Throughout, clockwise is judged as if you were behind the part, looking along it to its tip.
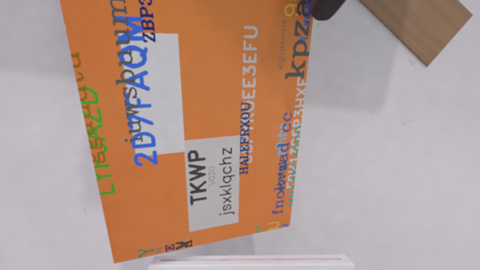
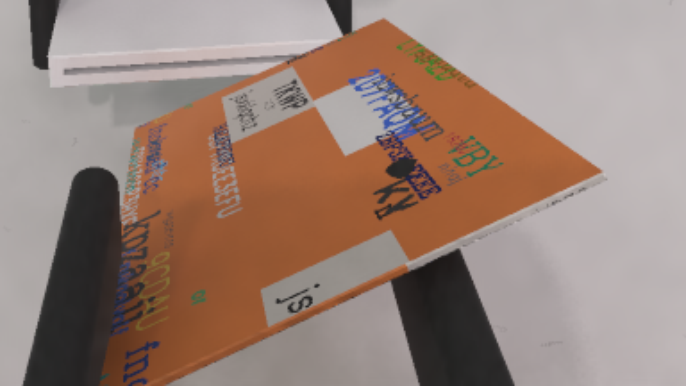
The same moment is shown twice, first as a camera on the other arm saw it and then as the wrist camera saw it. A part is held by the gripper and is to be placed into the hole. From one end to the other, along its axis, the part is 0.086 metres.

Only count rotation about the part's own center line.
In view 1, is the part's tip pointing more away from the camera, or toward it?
Away

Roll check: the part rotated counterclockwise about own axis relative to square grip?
Yes
